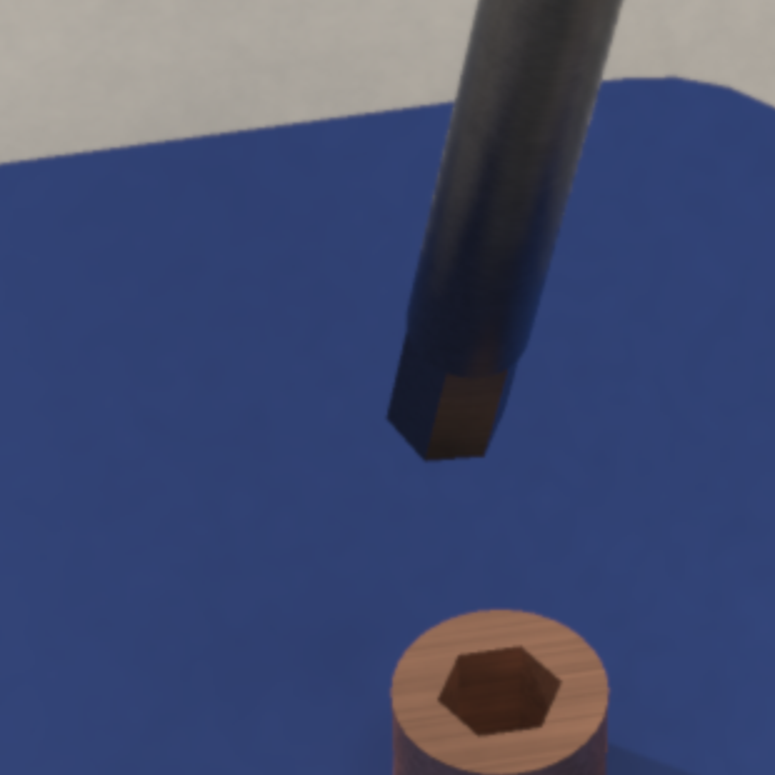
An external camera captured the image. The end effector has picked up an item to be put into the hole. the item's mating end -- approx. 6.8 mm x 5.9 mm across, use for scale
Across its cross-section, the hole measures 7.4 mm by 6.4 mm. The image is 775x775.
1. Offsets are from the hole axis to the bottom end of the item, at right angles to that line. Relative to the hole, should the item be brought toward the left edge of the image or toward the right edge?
It should be brought toward the right edge.
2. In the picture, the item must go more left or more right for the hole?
More right
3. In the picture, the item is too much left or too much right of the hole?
Too much left
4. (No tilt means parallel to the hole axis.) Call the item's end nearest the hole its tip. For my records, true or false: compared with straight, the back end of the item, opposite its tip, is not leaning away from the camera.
True
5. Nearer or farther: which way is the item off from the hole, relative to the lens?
Farther
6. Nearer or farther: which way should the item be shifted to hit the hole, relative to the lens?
Nearer
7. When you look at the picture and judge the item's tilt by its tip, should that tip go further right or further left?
The tip should go further right.
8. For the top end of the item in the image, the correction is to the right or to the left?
left
